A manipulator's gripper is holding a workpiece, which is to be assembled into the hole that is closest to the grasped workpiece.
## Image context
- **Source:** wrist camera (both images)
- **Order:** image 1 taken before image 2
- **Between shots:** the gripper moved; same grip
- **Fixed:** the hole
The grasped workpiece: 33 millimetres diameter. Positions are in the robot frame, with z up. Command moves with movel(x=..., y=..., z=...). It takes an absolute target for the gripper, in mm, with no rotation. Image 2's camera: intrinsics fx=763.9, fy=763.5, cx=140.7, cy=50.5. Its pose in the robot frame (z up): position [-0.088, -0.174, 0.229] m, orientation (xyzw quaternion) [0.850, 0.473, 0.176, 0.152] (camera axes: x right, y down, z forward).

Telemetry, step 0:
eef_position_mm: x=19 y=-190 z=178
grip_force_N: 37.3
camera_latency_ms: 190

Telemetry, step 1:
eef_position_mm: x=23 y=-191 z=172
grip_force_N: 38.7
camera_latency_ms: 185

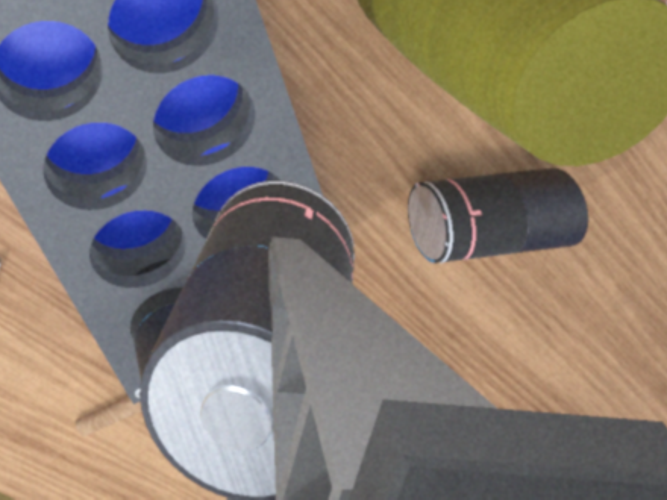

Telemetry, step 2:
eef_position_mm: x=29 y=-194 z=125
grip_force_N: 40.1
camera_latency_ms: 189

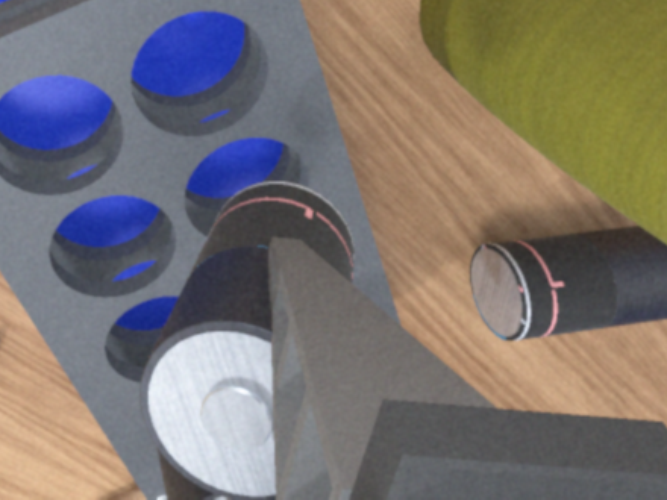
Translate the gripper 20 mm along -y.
movel(x=29, y=-214, z=125)

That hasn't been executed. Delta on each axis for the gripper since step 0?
x=10 y=-4 z=-53

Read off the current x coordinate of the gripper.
29 mm

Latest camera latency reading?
189 ms

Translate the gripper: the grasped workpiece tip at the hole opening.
movel(x=29, y=-196, z=102)
